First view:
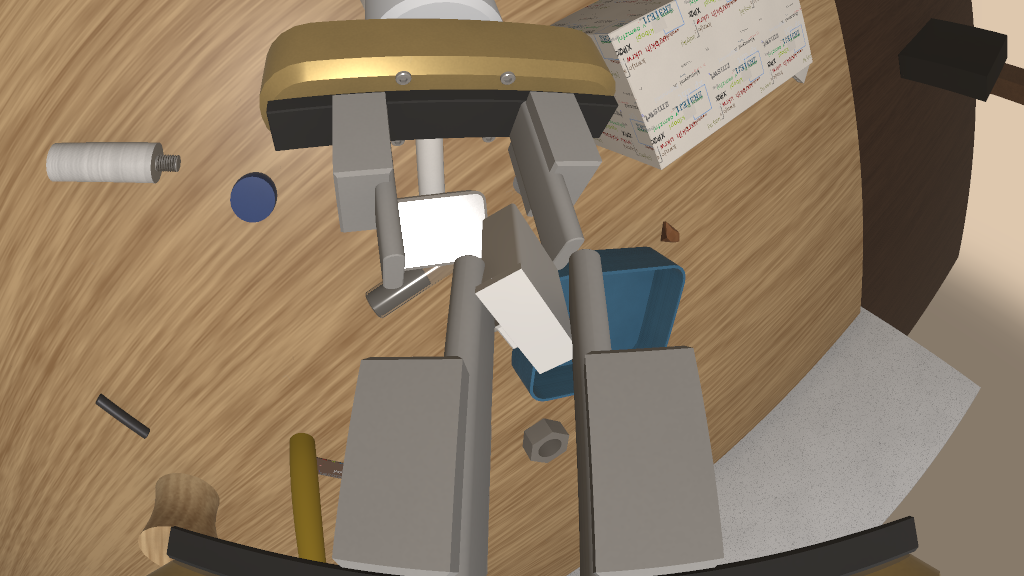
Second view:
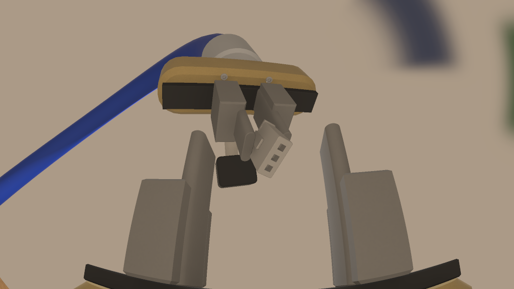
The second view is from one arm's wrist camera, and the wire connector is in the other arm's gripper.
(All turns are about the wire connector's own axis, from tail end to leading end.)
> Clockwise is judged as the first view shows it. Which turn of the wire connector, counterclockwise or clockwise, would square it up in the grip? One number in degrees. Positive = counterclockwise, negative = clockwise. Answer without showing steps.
-26
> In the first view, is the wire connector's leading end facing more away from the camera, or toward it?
Away
